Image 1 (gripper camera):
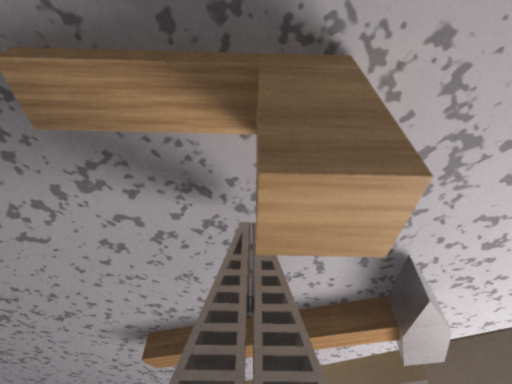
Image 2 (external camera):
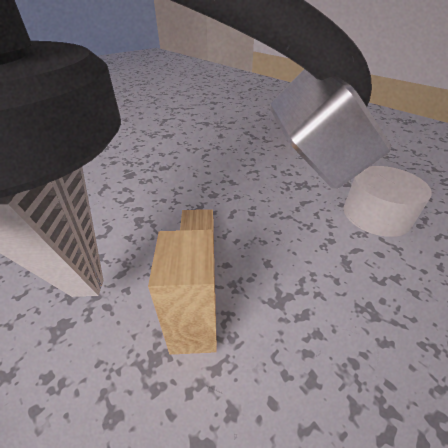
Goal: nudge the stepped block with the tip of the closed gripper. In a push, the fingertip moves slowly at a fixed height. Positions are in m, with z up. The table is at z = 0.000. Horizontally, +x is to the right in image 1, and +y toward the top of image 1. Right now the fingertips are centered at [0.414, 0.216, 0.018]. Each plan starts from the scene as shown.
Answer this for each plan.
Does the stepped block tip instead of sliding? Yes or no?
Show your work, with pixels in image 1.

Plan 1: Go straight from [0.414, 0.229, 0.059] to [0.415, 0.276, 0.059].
Center of mass: [255, 123]
Path: [250, 302] to [252, 209]
The push is 0.059 m up, and the edge of the base is 0.014 m past the center of mass.
Tipping takes table friction over about 0.2, and most tables have more.
Answer: Yes

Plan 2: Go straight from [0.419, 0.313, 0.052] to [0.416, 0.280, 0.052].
Center of mass: [255, 123]
Path: [273, 25] to [255, 177]
The push is 0.052 m up, and the edge of the base is 0.013 m past the center of mass.
Tipping takes table friction over about 0.2, and most tables have more.
Answer: Yes
